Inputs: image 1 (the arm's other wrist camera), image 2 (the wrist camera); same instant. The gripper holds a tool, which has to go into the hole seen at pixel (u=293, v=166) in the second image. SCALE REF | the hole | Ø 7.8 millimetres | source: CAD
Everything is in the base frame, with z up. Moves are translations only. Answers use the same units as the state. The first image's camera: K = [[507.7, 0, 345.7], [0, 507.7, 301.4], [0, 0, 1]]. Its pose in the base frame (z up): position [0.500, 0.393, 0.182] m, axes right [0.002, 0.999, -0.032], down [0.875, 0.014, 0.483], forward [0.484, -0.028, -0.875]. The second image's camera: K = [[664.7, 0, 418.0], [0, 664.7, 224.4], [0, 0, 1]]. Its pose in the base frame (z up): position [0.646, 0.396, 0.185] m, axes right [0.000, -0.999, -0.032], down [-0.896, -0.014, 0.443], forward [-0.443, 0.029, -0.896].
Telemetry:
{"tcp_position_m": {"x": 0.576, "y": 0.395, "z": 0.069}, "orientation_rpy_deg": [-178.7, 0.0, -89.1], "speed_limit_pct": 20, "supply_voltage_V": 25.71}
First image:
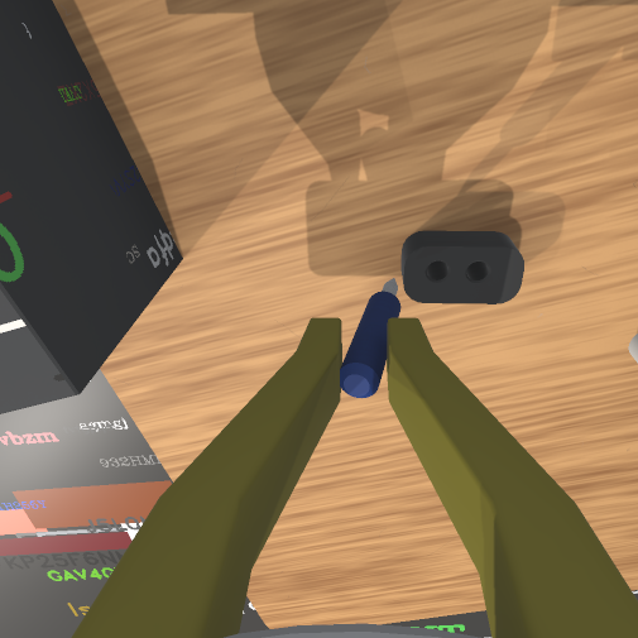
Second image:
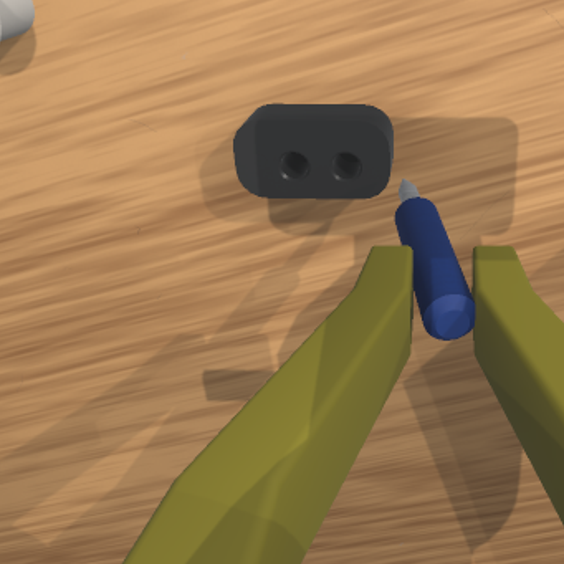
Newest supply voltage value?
25.71 V
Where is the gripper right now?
{"x": 0.576, "y": 0.395, "z": 0.069}
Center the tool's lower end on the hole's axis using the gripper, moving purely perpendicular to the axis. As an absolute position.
{"x": 0.576, "y": 0.426, "z": 0.069}
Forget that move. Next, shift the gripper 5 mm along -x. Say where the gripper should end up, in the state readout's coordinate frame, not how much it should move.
{"x": 0.571, "y": 0.395, "z": 0.069}
